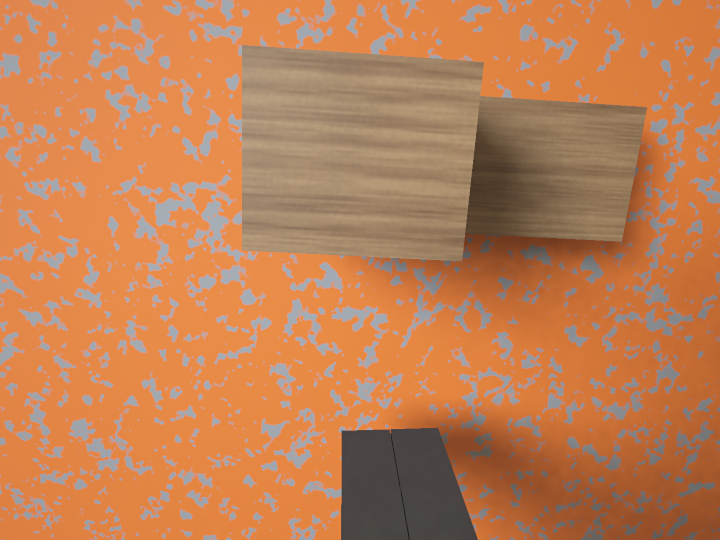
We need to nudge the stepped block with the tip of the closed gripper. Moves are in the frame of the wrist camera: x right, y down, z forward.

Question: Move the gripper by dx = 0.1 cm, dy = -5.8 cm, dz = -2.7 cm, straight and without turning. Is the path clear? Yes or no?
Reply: No

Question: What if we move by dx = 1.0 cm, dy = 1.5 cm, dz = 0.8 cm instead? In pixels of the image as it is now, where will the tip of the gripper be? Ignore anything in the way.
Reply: (424, 500)
